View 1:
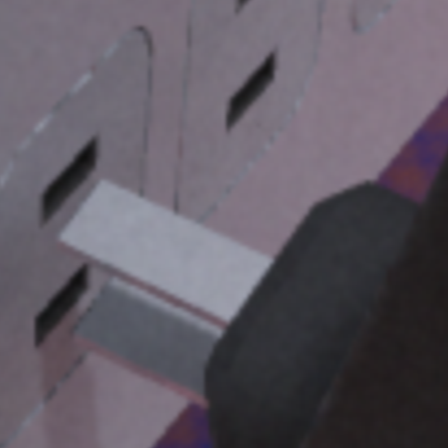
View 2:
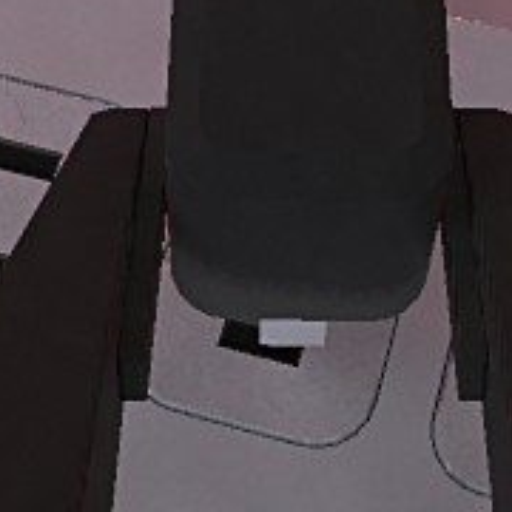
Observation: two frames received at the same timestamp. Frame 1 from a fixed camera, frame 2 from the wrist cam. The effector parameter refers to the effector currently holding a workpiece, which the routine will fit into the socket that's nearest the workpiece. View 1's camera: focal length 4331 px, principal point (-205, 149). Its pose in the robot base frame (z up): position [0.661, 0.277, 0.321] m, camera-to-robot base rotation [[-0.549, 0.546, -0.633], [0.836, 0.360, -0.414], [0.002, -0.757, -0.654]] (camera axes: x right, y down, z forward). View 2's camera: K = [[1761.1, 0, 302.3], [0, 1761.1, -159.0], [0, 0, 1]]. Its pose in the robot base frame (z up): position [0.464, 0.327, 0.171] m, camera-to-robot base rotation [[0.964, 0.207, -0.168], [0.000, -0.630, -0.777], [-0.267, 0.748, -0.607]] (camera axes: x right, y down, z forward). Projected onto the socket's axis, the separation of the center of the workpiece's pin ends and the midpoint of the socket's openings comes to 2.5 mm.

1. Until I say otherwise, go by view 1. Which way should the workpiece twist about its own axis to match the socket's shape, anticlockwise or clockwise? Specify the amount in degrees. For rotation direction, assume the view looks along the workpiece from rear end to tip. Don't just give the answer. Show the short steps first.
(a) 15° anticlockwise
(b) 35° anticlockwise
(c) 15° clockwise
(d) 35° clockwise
Across its tip, its midline runs from (62, 290) to (105, 230)
Matched to the socket, that would run from (62, 283) to (105, 237)
So it's rolled about 15° anticlockwise
Answer: c
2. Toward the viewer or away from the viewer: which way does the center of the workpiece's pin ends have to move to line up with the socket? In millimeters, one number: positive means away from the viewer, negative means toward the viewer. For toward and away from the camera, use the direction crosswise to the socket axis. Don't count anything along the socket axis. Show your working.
View 1: tip at (84, 260), socket at (65, 242)
View 2: tip at (291, 279), socket at (279, 282)
Let g be the gap along the axis, d the offset away from view 1's camera, and s the offset downward in view 1
s ≈ 0.7 mm
In view 1 it looks 1.8 mm out along the axis: 0.94 g + 0.35 d = 1.8
In view 2 it looks 0.3 mm out along the axis: 0.42 g + 0.81 d + 0.41 s = 0.3
Solving: g = 2.4 mm, d = -1.2 mm
Answer: 1.2
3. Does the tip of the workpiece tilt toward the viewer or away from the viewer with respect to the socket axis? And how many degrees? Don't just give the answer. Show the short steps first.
If it were straight, the workpiece would be seen about 70° from end-on
It's seen about 69° from end-on
Its rear end leans 70 - 69 = 1° toward the viewer, so its tip points away from the viewer
Answer: 1° away
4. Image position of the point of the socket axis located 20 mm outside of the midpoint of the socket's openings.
(293, 340)
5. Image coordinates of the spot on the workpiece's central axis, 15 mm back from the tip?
(251, 340)
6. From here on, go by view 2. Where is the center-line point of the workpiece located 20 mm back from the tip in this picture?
(299, 184)
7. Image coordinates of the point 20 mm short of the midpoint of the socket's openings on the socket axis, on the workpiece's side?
(277, 190)
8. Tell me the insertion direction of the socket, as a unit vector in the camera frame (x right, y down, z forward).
[0.00, 0.63, 0.78]
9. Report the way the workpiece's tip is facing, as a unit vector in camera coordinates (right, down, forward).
[-0.04, 0.63, 0.77]
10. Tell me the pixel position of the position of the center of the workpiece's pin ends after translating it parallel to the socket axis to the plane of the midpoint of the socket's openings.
(292, 290)
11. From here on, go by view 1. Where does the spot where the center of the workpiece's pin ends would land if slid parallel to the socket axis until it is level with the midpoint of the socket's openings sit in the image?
(56, 248)
